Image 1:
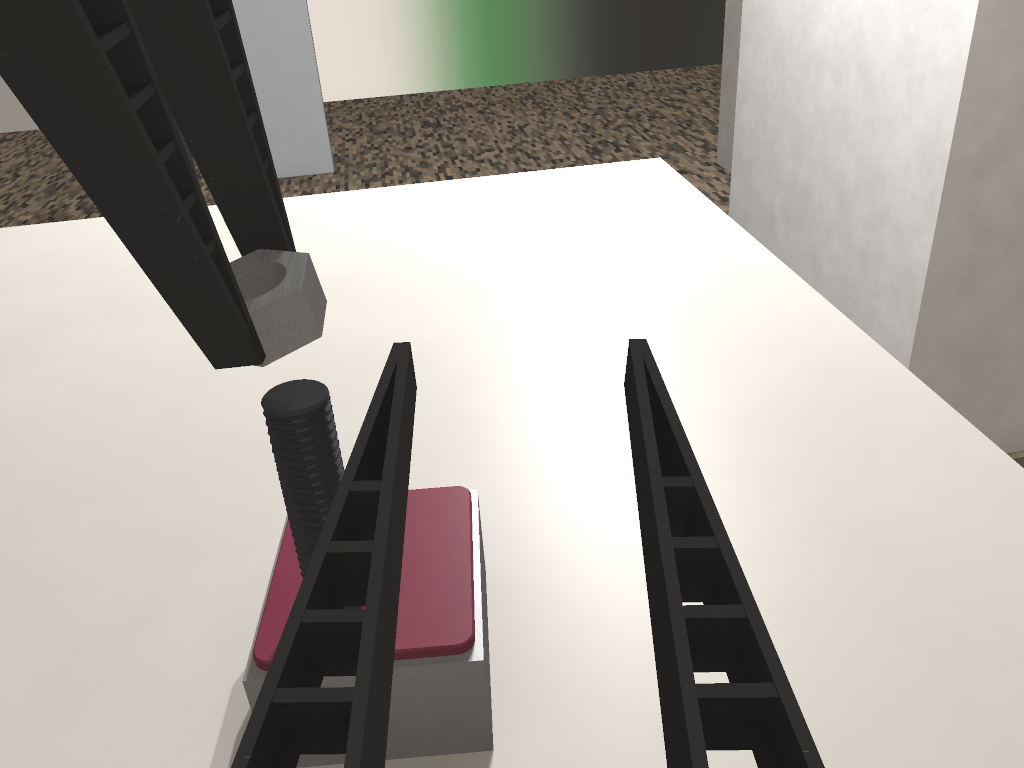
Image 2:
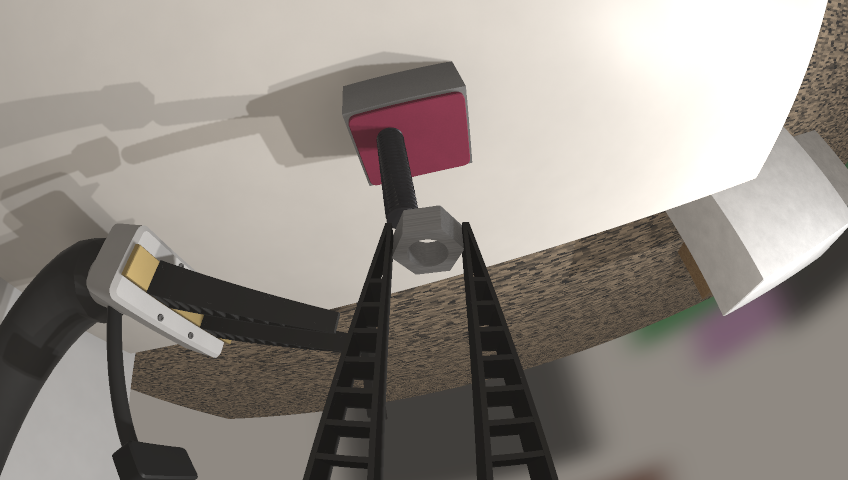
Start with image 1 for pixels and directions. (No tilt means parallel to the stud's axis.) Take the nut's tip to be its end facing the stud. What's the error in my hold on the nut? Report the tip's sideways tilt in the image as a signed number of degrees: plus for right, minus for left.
9°

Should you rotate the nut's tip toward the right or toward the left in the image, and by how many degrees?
Toward the left, 9°

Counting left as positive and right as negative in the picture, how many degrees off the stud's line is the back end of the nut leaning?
9°

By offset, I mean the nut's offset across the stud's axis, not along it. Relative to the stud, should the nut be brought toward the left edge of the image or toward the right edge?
It should be brought toward the right edge.

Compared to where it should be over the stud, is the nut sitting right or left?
left

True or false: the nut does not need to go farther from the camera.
True

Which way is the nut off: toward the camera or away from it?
Away from the camera, 11 mm.

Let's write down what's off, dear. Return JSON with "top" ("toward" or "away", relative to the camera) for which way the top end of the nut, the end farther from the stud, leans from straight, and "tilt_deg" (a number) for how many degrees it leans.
{"top": "toward", "tilt_deg": 6}

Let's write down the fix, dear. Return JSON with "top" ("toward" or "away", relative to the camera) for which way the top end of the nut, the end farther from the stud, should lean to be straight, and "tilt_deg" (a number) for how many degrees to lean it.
{"top": "away", "tilt_deg": 6}

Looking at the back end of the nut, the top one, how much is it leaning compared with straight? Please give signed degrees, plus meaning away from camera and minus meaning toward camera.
-6°
